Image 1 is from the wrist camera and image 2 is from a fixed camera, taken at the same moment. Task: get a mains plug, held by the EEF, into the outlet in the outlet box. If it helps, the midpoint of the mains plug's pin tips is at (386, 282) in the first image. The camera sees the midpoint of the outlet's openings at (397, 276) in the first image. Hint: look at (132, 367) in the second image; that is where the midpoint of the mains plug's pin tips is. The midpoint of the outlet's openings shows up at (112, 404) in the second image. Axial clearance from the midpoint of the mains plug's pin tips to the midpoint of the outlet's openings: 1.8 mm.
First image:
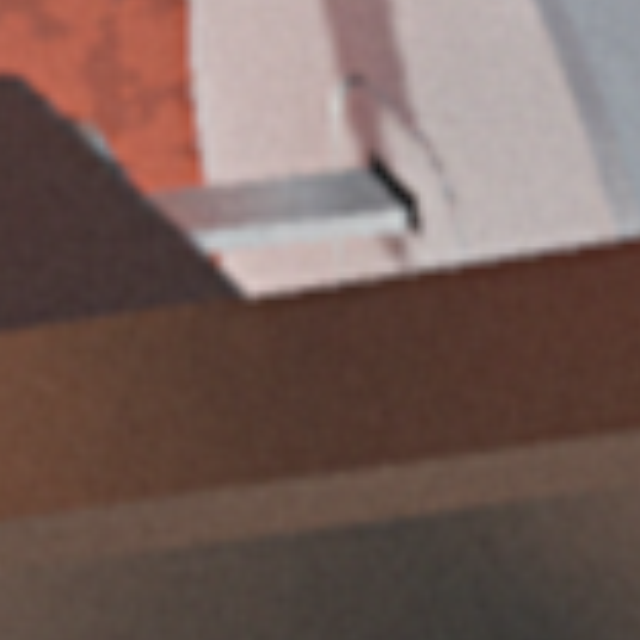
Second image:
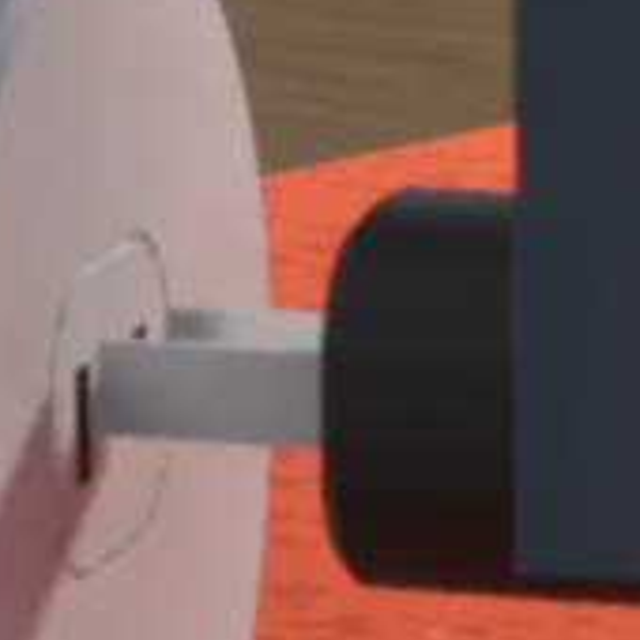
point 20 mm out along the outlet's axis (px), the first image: (93, 323)
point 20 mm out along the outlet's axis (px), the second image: (403, 418)
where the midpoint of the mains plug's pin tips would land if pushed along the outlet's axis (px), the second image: (105, 366)
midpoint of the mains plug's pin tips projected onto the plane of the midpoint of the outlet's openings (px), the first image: (415, 278)

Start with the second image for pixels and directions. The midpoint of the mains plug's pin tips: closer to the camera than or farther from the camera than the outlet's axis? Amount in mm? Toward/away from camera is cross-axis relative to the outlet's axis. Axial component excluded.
closer, 2.0 mm

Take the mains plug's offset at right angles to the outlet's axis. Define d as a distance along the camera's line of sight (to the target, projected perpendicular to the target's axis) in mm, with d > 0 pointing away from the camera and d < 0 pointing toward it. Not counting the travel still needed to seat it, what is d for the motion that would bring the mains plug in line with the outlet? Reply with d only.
2.0

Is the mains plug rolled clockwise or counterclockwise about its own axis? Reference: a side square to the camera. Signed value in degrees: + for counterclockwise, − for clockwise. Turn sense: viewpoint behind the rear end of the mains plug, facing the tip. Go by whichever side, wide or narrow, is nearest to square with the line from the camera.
12

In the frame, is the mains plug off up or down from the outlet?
up

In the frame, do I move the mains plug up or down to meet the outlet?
down

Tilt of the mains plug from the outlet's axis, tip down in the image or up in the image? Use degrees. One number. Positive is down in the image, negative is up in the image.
-1

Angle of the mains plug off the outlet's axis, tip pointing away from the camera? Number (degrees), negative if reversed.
3

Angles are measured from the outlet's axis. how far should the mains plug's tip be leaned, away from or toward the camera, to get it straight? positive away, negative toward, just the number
-3°
